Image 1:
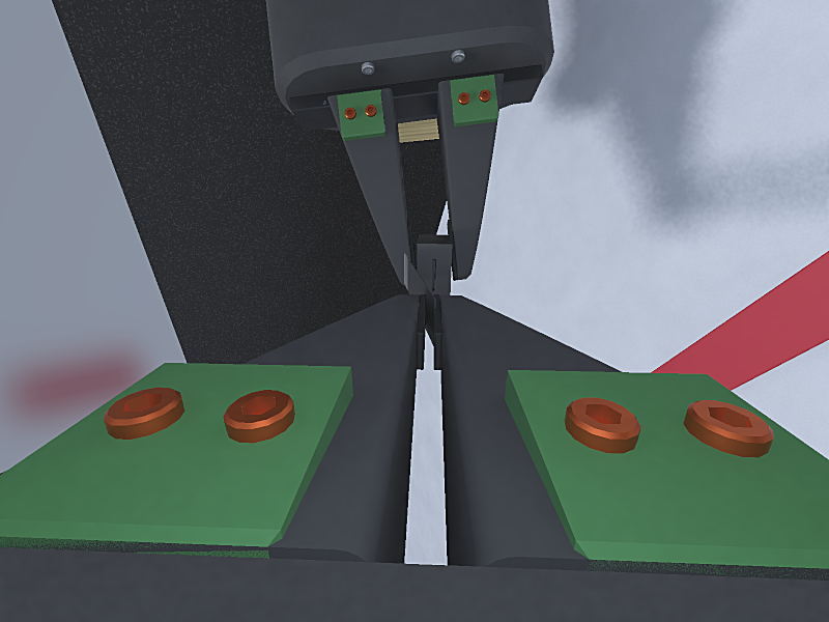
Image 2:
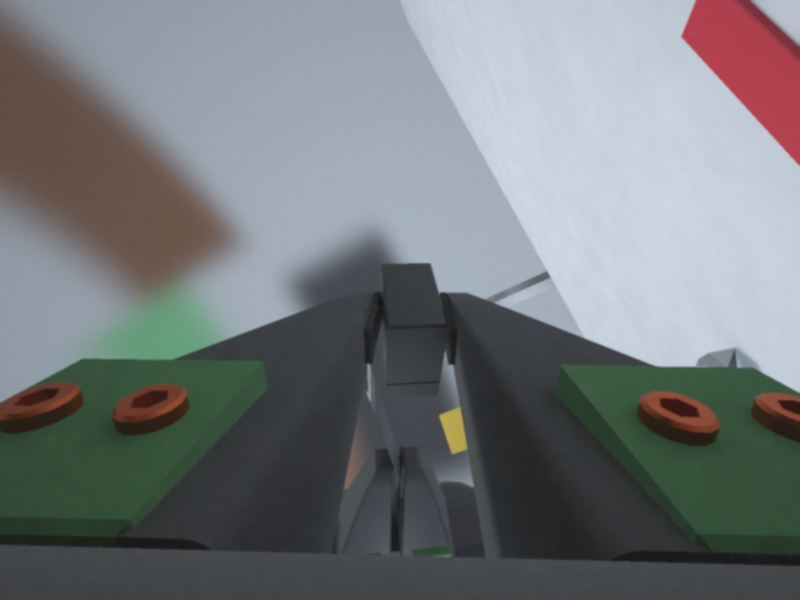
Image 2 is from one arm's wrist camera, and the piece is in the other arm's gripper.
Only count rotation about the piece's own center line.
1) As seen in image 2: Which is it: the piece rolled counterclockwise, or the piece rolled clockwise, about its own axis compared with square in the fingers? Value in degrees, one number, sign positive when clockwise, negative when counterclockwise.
0
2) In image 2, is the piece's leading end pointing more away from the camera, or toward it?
toward
